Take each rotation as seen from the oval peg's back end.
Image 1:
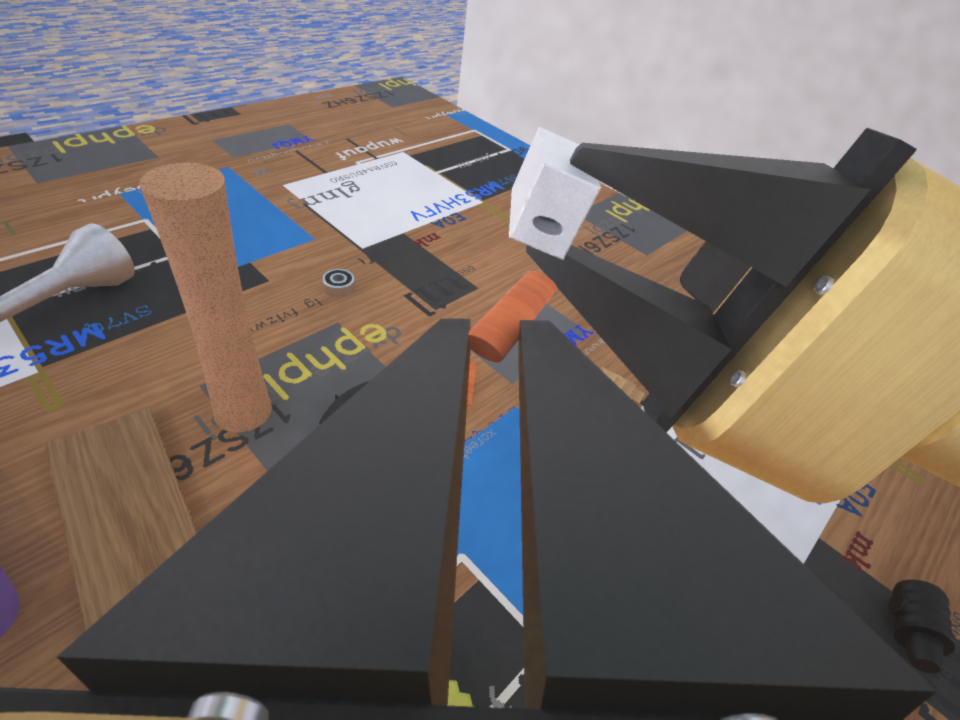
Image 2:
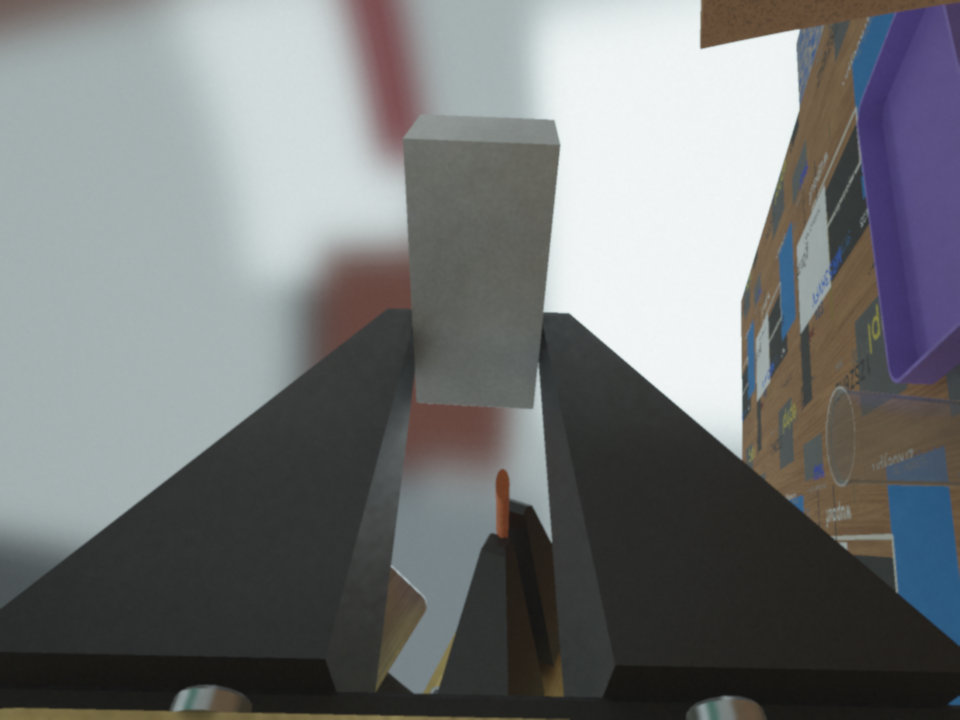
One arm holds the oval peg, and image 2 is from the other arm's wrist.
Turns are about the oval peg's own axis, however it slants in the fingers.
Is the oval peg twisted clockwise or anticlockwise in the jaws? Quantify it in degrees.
24° clockwise
